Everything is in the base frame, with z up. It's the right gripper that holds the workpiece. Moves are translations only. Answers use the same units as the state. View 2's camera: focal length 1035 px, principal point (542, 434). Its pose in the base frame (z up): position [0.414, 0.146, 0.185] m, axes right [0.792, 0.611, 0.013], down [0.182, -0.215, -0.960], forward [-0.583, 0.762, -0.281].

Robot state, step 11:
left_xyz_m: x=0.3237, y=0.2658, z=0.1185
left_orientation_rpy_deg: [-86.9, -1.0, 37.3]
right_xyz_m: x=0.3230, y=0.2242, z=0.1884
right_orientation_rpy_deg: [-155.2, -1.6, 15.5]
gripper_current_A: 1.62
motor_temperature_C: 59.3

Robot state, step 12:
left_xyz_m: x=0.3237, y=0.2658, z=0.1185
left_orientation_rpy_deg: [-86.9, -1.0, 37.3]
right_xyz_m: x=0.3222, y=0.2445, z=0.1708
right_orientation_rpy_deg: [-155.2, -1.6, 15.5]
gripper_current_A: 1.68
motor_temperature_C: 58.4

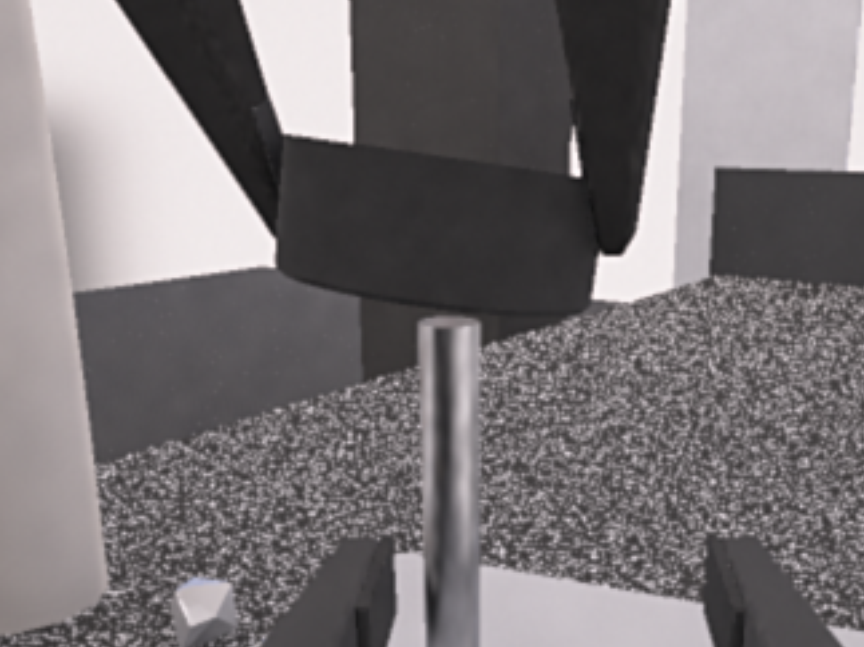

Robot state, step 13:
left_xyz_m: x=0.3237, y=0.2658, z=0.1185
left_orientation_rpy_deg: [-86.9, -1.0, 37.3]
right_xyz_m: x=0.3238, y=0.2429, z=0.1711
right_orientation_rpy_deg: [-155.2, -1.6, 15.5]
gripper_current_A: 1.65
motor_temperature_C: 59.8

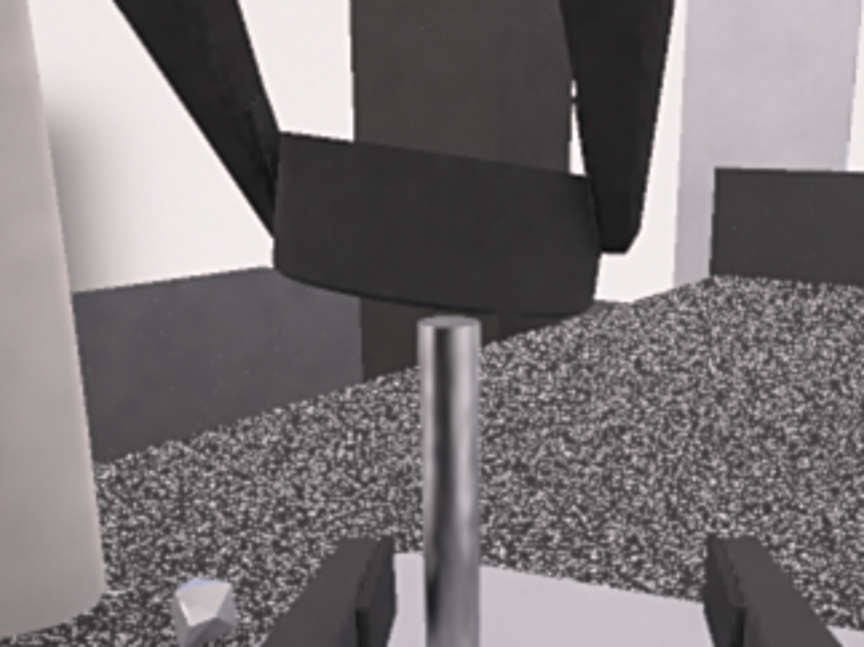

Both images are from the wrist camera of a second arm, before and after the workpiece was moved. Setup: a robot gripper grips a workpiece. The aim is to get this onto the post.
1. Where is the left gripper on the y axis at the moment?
0.2658
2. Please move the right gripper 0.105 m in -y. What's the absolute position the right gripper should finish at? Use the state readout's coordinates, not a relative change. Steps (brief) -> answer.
Now at x=0.3238, y=0.2429, z=0.1711
Move by x=0.0000, y=-0.1050, z=0.0000
x: 0.3238 + 0.0000 = 0.3238
y: 0.2429 - 0.1050 = 0.1379
z: 0.1711 + 0.0000 = 0.1711
Answer: x=0.3238, y=0.1379, z=0.1711
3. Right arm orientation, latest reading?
[-155.2, -1.6, 15.5]
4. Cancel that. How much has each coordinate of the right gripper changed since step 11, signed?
x=0.0008, y=0.0187, z=-0.0173
